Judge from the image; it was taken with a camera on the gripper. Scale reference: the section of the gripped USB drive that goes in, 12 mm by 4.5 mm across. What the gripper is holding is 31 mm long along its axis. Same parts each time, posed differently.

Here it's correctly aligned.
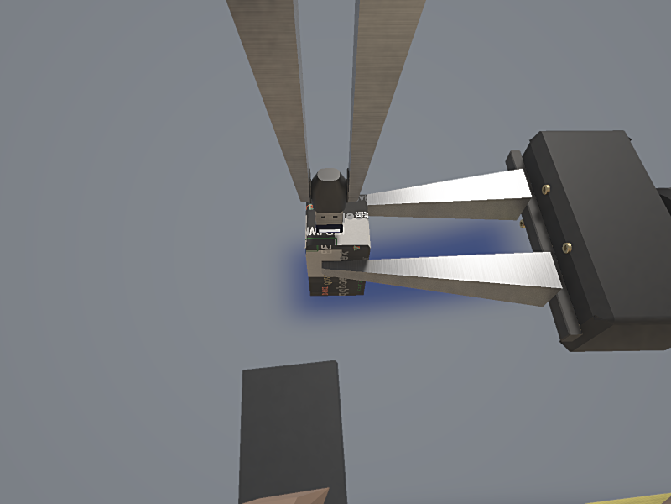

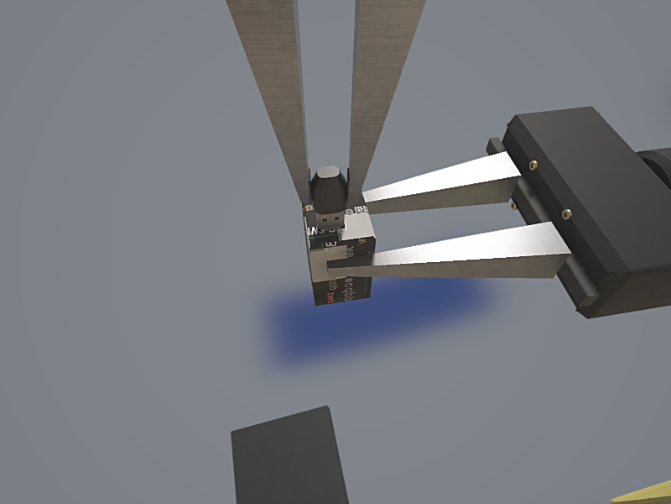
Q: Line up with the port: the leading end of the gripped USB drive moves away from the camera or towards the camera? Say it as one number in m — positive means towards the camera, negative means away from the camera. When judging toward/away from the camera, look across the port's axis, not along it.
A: 0.0000
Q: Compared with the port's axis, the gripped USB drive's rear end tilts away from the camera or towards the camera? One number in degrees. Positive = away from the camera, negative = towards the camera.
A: 0
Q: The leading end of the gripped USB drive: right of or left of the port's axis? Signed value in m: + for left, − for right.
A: 0.0002
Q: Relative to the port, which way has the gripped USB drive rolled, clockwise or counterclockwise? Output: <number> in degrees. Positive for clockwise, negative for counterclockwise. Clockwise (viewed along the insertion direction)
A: 0
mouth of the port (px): (330, 225)
